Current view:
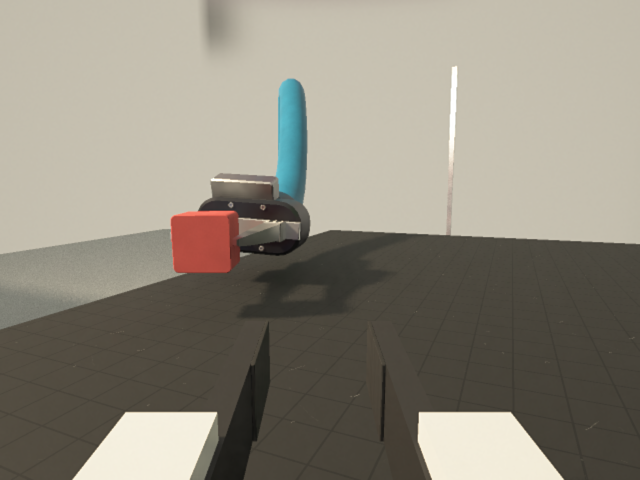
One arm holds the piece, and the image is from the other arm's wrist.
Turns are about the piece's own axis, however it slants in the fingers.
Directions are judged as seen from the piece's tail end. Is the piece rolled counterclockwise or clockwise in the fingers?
Clockwise
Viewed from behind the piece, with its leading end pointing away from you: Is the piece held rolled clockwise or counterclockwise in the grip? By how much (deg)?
4 degrees clockwise
